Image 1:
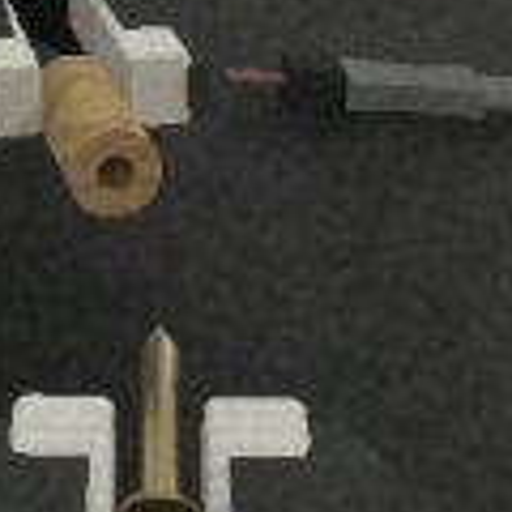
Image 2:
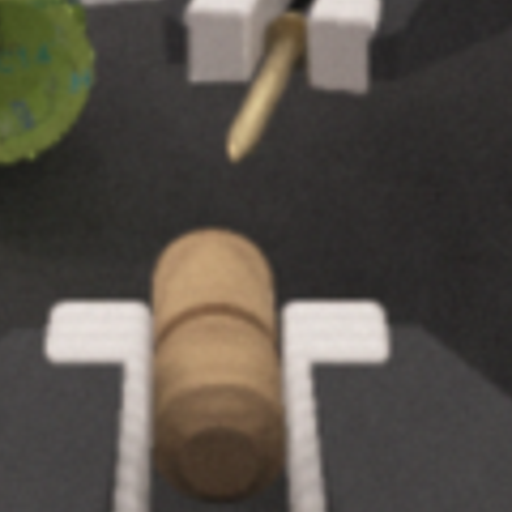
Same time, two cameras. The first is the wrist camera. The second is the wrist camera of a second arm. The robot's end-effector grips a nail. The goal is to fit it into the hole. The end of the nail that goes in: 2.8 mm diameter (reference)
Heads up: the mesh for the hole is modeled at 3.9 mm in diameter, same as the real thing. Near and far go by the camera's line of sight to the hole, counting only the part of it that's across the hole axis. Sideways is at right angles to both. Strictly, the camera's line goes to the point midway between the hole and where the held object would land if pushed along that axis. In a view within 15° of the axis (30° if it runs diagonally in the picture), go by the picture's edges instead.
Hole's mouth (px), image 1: (115, 174)
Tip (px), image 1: (158, 328)
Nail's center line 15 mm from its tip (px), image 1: (158, 419)
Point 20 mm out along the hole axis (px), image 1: (166, 265)
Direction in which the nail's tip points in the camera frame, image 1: [0.06, -0.27, 0.96]
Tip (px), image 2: (233, 161)
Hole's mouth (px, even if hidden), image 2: (212, 284)
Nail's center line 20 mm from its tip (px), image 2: (273, 77)
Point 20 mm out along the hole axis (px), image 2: (207, 176)
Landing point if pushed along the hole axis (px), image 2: (244, 304)
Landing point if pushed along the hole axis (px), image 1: (90, 194)

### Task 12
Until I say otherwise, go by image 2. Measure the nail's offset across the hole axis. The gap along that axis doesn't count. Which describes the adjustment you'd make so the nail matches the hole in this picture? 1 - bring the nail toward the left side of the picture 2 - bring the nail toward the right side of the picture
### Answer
1

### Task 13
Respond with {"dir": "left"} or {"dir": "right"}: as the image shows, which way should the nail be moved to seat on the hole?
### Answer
{"dir": "left"}

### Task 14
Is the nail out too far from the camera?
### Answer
Yes

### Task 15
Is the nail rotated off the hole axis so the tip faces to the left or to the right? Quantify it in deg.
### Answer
13.9° left

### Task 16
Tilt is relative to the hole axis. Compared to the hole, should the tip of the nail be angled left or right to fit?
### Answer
Right.
